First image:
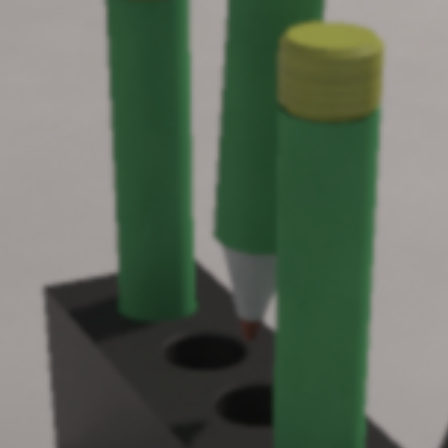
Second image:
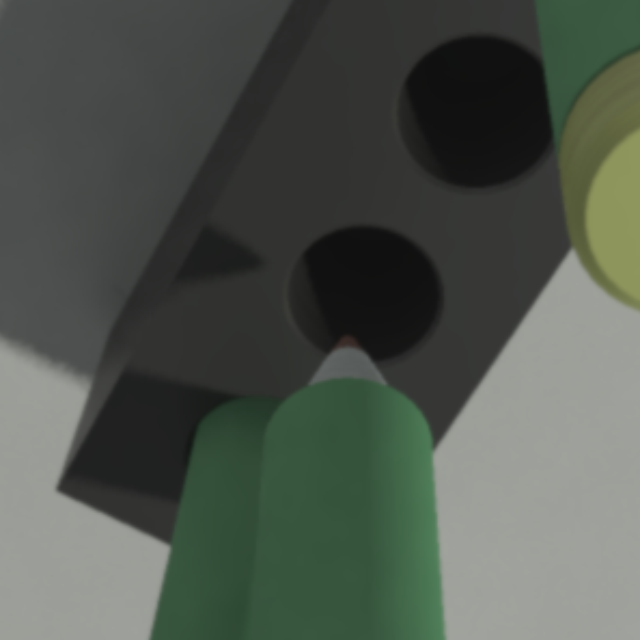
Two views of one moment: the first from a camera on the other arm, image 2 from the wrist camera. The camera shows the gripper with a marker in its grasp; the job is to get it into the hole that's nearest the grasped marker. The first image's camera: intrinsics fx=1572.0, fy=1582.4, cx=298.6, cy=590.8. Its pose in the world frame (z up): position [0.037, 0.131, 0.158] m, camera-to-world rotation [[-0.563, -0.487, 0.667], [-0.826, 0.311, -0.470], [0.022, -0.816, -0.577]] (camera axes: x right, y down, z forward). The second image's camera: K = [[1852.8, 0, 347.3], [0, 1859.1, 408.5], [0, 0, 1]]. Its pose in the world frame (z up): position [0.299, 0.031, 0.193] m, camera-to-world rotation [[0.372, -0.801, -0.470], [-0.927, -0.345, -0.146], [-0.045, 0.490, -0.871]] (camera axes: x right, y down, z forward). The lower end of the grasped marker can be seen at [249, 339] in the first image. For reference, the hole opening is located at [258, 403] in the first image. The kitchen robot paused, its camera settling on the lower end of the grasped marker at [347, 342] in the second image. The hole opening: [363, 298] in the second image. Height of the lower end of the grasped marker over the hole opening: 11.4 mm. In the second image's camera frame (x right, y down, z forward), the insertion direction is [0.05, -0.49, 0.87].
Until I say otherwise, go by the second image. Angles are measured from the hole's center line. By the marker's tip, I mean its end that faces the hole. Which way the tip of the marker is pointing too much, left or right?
It points too much to the left.
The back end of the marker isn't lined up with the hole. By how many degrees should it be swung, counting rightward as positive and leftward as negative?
-3°
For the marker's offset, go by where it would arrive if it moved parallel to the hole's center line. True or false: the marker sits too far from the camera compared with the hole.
False
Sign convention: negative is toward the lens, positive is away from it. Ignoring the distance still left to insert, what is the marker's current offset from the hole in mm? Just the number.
-1.0
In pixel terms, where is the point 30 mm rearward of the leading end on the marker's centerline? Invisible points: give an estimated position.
[347, 545]
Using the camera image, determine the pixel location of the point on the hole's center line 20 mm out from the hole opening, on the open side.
[354, 401]
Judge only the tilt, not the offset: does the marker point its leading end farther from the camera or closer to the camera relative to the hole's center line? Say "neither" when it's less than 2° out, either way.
Closer
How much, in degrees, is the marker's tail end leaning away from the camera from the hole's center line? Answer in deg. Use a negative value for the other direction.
3
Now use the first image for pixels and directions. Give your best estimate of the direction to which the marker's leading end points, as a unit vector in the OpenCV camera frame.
[-0.09, 0.82, 0.57]
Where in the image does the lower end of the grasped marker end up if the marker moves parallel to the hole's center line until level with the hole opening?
[249, 404]
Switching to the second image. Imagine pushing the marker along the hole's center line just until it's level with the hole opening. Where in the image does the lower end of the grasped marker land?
[353, 287]
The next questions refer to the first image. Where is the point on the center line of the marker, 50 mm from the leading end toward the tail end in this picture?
[275, 13]
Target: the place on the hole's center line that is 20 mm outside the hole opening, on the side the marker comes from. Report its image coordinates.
[259, 289]
